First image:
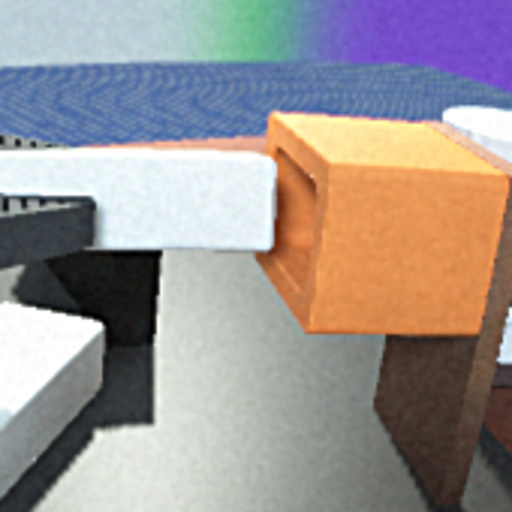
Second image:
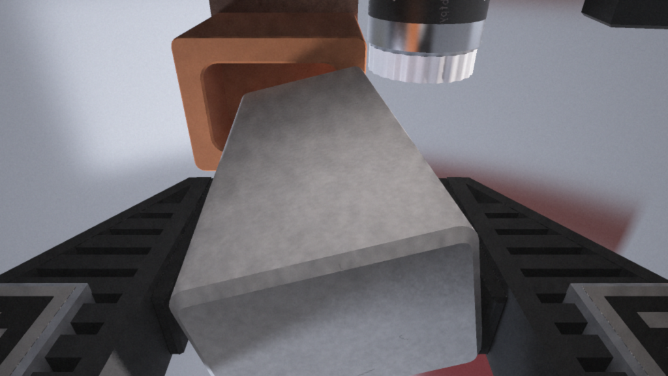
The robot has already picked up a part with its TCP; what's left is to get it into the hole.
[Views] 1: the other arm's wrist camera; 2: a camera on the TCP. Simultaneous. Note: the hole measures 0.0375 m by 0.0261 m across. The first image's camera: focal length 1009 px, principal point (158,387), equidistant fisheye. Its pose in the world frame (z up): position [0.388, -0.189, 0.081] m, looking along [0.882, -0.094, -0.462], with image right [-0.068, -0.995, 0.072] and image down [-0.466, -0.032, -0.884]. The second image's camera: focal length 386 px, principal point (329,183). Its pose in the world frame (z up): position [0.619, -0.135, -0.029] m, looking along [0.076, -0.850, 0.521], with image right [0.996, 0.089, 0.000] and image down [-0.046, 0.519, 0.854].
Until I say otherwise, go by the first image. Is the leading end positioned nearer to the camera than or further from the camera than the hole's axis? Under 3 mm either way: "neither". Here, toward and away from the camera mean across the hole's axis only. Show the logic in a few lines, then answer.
The first image: leading end at (263,200), hole at (287,216)
The second image: leading end at (310,116), hole at (273,110)
Let g be the gap along the axis, d the offset away from the first image's camera, and s the offset downward in the first image
s ≈ -3.7 mm
In the first image it looks 6.1 mm out along the axis: 0.96 g + 0.29 d = 6.1
In the second image it looks 10.0 mm across the axis (right is positive): 0.78 d - 0.63 s = 10.0
Solving: g = 3.4 mm, d = 9.8 mm
Answer: further
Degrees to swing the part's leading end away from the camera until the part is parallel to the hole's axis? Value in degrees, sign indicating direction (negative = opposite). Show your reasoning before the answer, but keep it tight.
If it were straight, the part would be seen about 74° from end-on
It's seen about 80° from end-on
Its rear end leans 80 - 74 = 6° further from the camera, so its leading end points nearer to the camera
Answer: 6
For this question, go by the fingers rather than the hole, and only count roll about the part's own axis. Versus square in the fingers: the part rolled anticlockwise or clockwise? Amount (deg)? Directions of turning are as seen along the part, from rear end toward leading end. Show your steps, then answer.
Across its leading end, its midline runs from (262,239) to (264,161)
Square in the fingers, that would run from (260,237) to (266,162)
So it's rolled about 13° anticlockwise
Answer: 13 deg anticlockwise
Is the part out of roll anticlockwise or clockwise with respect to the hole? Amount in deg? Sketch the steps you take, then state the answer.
Across its leading end, its midline runs from (262,239) to (264,161)
Matched to the hole, that would run from (260,237) to (266,162)
So it's rolled about 13° anticlockwise
Answer: 13 deg anticlockwise
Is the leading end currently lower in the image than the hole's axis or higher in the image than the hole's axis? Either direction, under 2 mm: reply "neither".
higher
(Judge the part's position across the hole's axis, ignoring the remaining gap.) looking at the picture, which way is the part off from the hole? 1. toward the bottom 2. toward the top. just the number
2
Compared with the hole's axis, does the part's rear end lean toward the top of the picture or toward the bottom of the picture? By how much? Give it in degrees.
0 deg
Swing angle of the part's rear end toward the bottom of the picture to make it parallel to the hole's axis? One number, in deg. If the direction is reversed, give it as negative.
0
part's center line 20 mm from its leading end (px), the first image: (182,198)
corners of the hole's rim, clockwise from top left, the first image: (273,143), (318,187), (303,297), (262,241)
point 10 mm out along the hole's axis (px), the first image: (247,215)
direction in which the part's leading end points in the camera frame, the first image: [1.00, 0.00, 0.08]
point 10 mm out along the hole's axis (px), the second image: (269,124)
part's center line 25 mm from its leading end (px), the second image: (315,154)
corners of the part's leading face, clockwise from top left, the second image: (245,96), (357,68), (369,135), (267,160)
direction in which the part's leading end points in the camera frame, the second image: [-0.09, -0.49, 0.87]
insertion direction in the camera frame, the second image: [0.00, -0.52, 0.85]
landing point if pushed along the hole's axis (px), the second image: (310,112)
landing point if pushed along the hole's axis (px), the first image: (276,200)
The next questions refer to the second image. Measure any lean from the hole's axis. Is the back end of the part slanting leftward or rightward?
It slants rightward.
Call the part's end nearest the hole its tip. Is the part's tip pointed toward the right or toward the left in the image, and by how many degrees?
Toward the left, 4°
